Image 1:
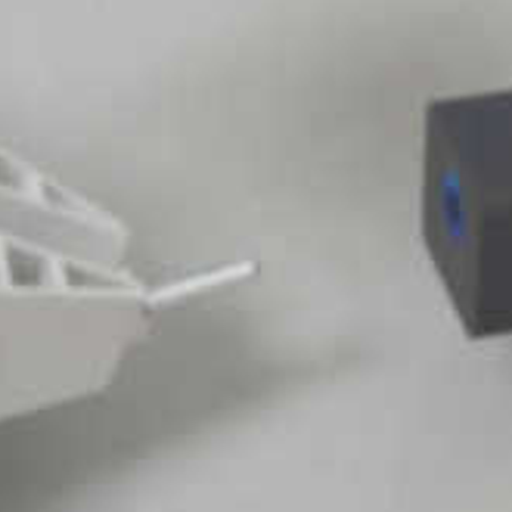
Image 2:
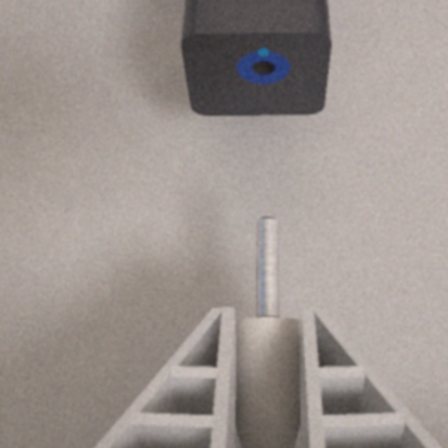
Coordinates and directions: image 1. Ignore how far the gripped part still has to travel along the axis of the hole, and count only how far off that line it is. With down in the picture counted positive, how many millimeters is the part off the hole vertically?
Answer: 4.2 mm
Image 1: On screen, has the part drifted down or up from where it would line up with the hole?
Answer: Down
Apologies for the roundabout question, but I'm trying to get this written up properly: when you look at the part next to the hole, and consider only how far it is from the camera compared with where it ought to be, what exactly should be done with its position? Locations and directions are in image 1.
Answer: Move it closer to the camera
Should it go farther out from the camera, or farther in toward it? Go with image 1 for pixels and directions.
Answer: Farther in toward the camera, 2.7 mm.
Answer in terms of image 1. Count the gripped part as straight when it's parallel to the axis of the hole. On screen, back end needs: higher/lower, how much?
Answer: Higher, 9°
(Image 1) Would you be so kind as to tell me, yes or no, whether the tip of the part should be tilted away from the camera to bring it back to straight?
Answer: Yes
